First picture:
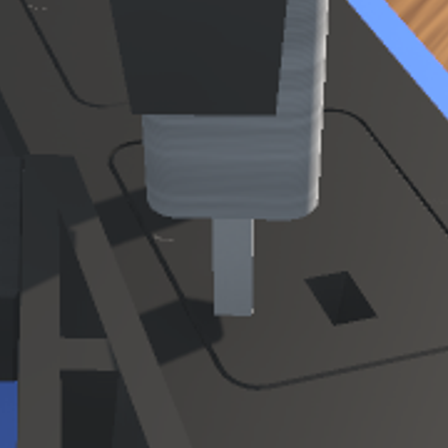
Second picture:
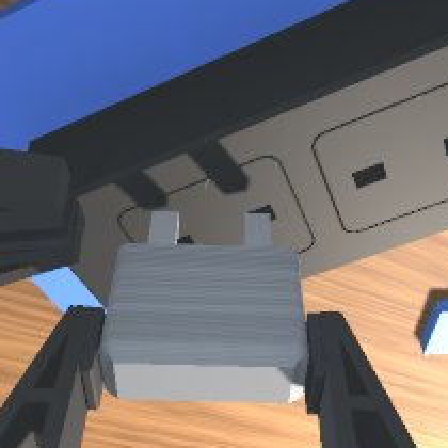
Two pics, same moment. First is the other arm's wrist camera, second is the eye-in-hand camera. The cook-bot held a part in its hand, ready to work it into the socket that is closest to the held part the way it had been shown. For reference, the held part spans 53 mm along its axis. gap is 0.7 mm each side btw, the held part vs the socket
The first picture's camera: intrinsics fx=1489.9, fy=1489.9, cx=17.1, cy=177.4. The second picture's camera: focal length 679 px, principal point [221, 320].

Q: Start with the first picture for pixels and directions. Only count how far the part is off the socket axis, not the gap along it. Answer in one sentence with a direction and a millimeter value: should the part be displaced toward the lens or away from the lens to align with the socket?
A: It should be displaced 3 mm away from the lens.
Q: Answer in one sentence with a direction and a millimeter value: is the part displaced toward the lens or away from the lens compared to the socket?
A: It is displaced 3 mm toward the lens.
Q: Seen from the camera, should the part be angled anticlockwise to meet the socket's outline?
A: Yes
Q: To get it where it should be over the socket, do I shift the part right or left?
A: right
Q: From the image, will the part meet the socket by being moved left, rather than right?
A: No
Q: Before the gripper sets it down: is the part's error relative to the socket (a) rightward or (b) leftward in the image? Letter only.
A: b
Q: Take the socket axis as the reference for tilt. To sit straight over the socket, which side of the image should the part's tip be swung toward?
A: Left
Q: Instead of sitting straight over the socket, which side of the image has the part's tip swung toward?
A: Right
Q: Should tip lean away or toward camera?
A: toward
